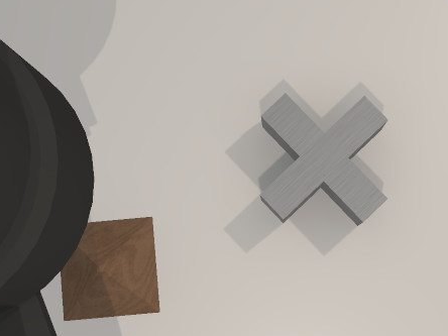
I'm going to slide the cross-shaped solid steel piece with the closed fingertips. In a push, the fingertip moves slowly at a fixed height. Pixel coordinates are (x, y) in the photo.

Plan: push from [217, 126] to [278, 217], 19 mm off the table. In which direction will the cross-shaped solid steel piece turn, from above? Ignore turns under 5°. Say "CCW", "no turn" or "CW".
CCW
